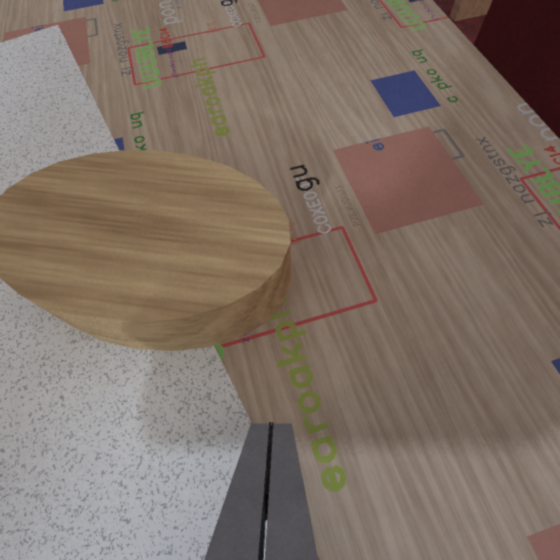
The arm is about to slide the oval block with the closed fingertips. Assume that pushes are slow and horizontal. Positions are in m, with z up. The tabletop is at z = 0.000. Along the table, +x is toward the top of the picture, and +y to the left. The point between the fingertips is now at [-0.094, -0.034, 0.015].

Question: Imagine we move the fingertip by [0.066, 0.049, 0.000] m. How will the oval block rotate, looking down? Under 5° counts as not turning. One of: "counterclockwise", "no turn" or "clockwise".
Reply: no turn

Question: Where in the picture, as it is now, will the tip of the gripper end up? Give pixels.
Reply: [163, 272]

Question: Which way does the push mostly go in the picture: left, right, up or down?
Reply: up

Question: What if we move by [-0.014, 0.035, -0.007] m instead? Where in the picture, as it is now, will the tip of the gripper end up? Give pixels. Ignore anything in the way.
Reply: [176, 476]

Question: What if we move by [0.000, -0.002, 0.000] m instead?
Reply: [277, 433]
